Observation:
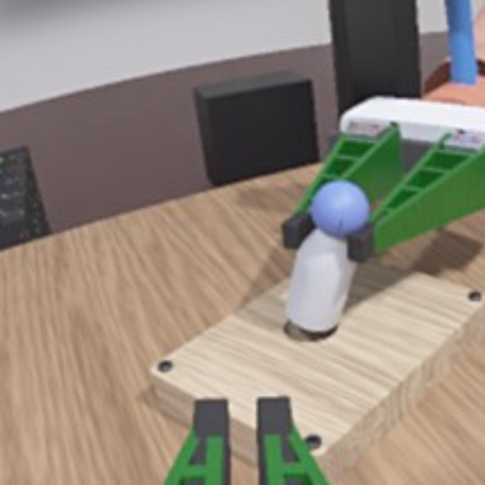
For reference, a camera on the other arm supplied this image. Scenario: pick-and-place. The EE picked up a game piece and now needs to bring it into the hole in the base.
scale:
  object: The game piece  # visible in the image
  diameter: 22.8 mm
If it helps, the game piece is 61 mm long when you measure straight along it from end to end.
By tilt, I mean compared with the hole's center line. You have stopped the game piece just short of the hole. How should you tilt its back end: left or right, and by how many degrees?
Left, 15.2°

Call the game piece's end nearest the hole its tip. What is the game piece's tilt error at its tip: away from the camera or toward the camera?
The tip is off by 11.1° away from the camera.

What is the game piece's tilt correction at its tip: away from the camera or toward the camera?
The tip needs 11.1° toward the camera.

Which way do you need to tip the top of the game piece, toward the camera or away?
away
